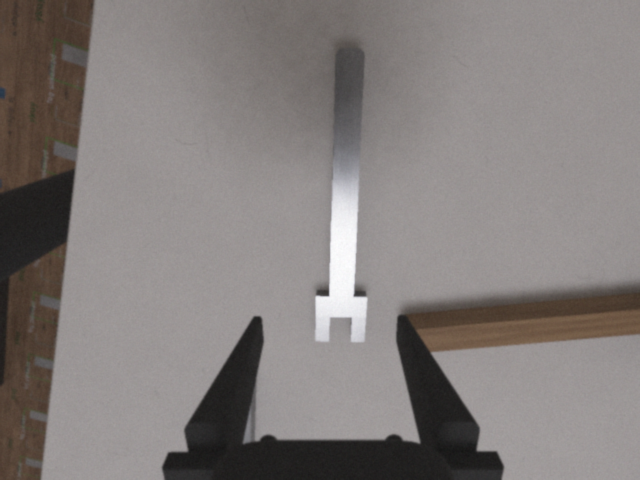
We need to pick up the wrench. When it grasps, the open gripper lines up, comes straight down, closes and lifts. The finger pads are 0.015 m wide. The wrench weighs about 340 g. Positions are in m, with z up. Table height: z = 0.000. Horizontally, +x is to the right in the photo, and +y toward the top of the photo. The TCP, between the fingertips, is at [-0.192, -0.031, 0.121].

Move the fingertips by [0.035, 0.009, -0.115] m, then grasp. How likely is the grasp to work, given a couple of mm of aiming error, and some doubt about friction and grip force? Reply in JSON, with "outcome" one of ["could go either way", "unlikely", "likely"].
{"outcome": "could go either way"}

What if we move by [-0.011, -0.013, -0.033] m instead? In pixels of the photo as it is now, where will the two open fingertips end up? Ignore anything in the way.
[253, 314] and [365, 313]

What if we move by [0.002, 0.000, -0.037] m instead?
[277, 290] and [389, 289]

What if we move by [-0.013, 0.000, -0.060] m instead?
[256, 271] and [357, 269]

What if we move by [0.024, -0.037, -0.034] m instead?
[317, 351] and [424, 350]
